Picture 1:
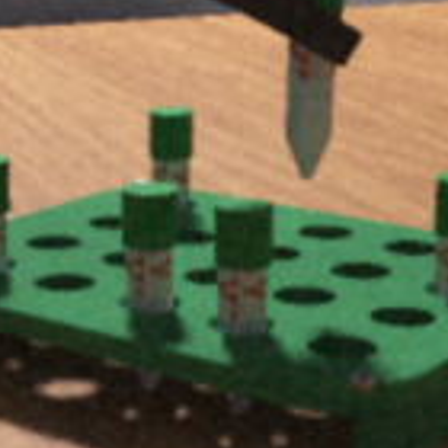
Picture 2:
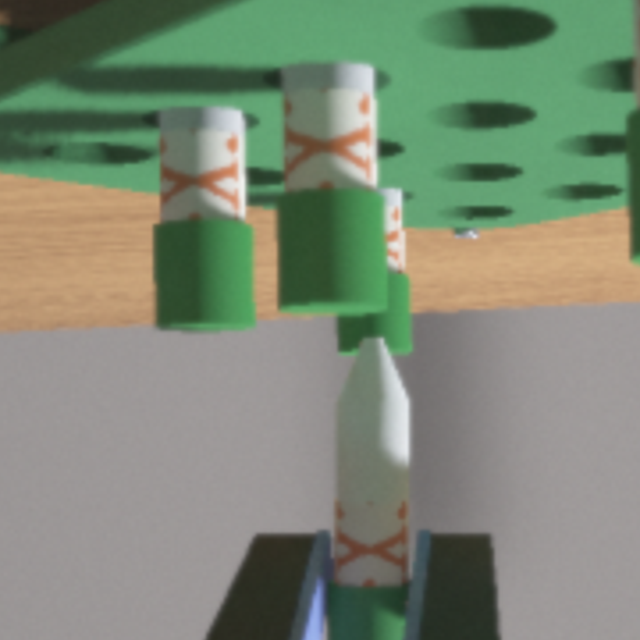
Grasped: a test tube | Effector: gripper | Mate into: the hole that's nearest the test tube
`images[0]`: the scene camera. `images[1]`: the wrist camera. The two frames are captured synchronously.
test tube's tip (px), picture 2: (373, 338)
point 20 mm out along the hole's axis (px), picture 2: (357, 319)
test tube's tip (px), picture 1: (306, 178)
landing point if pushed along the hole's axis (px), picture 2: (368, 149)
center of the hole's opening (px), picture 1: (304, 295)
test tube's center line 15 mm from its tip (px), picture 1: (310, 97)
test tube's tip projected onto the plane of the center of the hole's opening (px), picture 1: (301, 293)
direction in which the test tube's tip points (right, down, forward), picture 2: [0.00, -1.00, 0.04]

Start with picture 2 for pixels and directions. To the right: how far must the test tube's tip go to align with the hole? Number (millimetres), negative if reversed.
-1.7

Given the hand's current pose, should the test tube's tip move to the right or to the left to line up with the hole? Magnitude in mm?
1.7 mm left
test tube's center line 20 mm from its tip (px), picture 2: (372, 509)
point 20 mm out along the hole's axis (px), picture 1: (308, 192)
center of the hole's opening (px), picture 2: (353, 149)

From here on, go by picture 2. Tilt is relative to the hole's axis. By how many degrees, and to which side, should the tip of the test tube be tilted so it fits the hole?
2° to the left

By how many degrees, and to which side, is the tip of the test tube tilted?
2° to the right
